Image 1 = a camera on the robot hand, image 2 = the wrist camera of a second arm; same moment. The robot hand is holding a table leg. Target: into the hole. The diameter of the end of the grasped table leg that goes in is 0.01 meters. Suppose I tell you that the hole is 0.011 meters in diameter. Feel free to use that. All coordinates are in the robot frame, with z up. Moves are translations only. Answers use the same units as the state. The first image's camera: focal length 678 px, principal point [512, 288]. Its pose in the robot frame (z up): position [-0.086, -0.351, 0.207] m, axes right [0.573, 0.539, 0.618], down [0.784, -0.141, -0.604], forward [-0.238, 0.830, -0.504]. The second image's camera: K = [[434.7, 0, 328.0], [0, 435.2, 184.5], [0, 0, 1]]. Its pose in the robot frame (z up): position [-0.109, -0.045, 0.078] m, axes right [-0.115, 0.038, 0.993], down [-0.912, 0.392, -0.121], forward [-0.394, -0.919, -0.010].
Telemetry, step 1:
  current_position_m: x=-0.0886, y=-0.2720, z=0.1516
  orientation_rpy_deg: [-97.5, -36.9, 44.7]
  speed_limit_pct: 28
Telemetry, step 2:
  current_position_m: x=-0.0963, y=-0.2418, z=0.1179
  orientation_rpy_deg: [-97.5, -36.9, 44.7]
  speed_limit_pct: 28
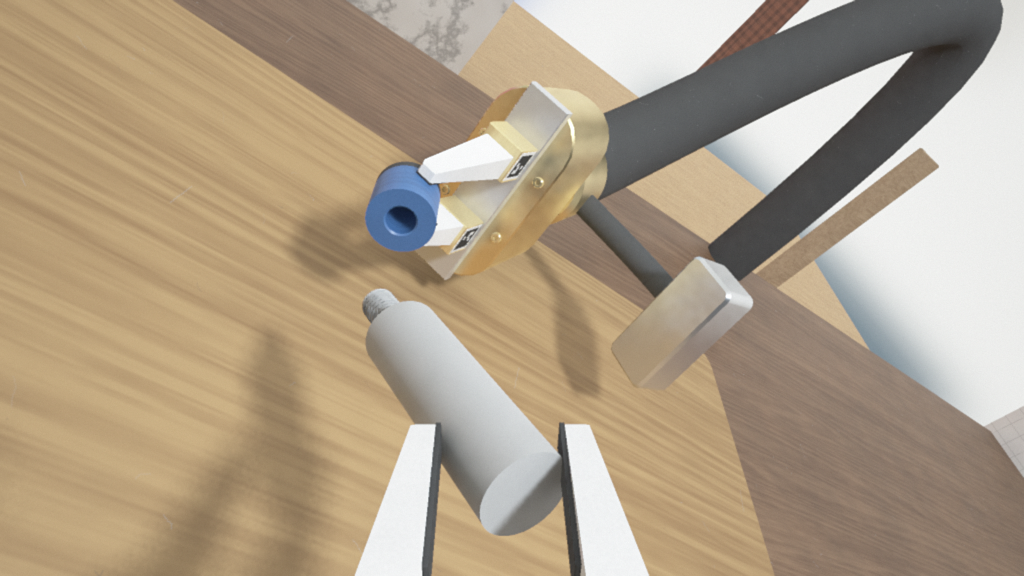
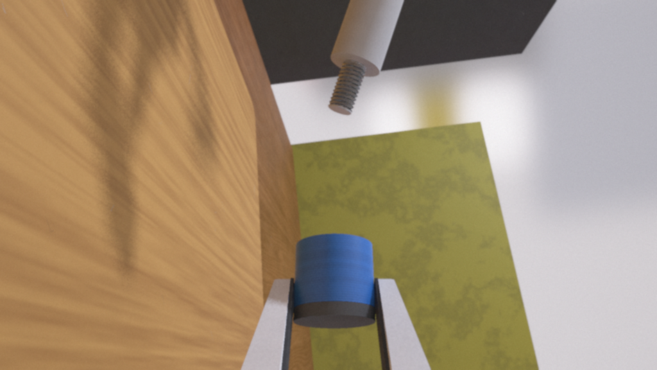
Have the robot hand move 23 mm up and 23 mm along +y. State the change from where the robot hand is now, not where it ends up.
x=0.0000, y=0.0230, z=0.0230
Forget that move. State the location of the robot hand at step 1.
x=-0.0886, y=-0.2720, z=0.1516
